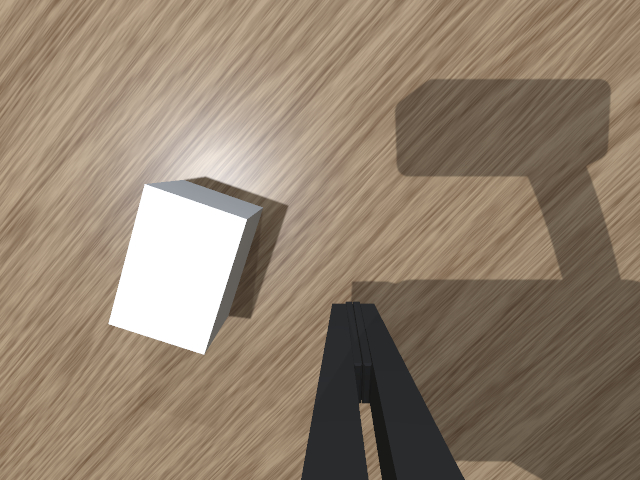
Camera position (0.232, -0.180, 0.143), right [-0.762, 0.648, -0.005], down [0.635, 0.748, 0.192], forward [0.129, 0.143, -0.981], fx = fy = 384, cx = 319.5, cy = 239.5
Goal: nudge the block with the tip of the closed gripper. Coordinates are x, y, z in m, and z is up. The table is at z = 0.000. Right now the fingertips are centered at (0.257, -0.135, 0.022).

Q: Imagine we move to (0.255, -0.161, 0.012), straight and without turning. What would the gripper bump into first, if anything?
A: Nothing

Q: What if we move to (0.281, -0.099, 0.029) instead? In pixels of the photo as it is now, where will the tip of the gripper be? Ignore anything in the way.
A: (368, 444)

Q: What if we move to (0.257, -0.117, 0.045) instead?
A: (398, 395)

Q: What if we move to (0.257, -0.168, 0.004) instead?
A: (291, 232)

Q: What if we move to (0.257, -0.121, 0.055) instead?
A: (396, 407)
